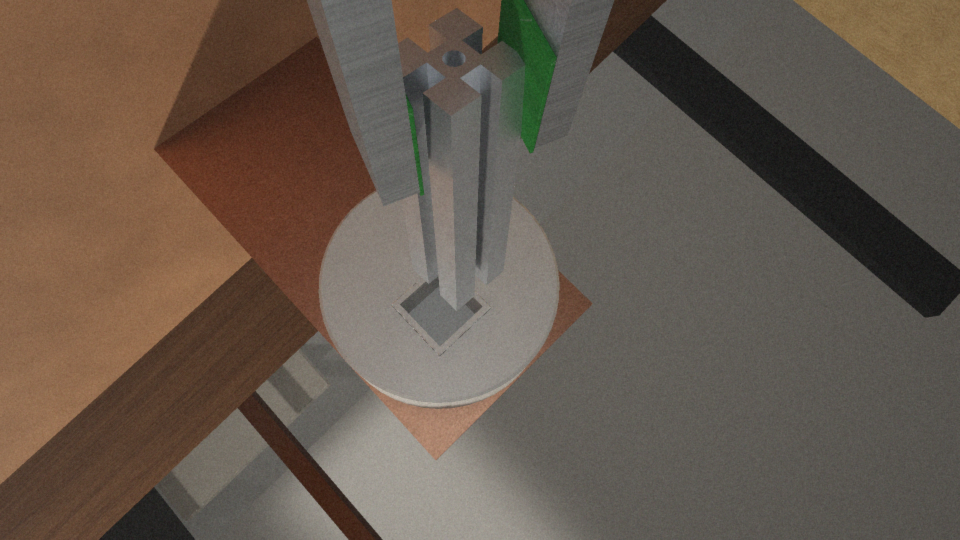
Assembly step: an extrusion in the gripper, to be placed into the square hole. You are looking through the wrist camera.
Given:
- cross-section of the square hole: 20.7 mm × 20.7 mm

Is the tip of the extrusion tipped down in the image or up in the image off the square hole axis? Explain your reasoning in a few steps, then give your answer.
Tip at [458, 269]
50 mm back along its center line: [456, 169]
If it were straight, that would be at [461, 202]
The difference has a component of 35.0 px up in the image
At about 3.9 px/mm, that's 35.0 / 3.9 = 9.0 mm
Its rear end leans asin(9.0 / 50) = 10° that way, so its tip points down in the image
Answer: Down
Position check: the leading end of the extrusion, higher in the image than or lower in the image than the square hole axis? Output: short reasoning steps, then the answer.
Tip at [458, 269], square hole at [441, 305]
Gap along the axis ≈ 26.4 mm
Pushed straight in, it lands at [457, 292]
Its miss has a component of 13.2 px up in the image
Scale that way ≈ 2.73 px/mm
Offset = 13.2 / 2.73 = 4.8 mm
Answer: Higher
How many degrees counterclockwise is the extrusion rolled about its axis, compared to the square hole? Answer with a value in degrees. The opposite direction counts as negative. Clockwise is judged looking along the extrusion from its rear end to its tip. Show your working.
Across its tip, its midline runs from [434, 289] to [481, 250]
Matched to the square hole, that would run from [434, 289] to [481, 250]
So it's rolled about 0°
Answer: 0
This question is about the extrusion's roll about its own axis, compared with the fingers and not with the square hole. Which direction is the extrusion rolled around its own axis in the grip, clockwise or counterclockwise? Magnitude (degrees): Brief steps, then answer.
Across its tip, its midline runs from [434, 289] to [481, 250]
Square in the fingers, that would run from [428, 281] to [487, 258]
So it's rolled about 20° counterclockwise
Answer: Counterclockwise, 20°
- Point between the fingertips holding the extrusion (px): [460, 137]
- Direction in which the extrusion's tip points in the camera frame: [-0.04, 0.47, 0.88]
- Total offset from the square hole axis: 7.3 mm
